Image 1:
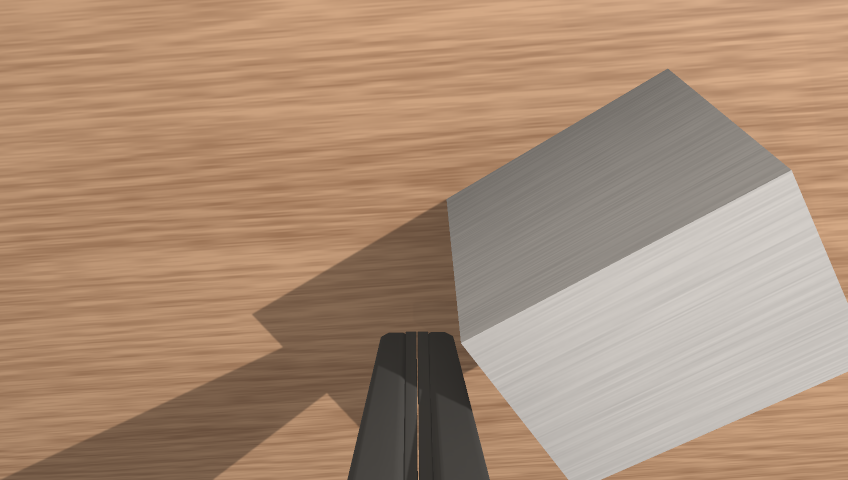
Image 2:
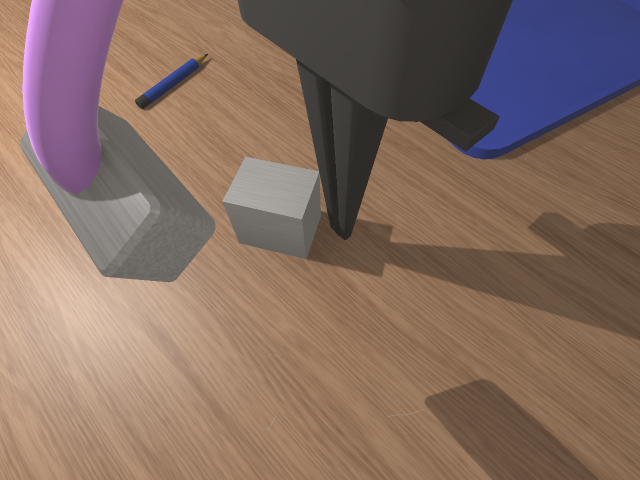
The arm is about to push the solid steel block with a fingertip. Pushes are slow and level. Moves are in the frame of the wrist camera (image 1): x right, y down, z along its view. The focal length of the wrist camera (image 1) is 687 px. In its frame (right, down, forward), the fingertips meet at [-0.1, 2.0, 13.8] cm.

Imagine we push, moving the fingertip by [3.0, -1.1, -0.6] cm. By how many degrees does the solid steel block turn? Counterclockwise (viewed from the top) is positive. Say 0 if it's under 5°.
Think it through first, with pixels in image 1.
The push goes from [417, 340] to [573, 288].
In image 1, it goes mostly right.
The center of mass is at [624, 266]. Projected to the push's height, it's at [611, 240].
The push's line passes below the center of mass.
Pushing right, below the center of mass, turns it counterclockwise.
Answer: 17
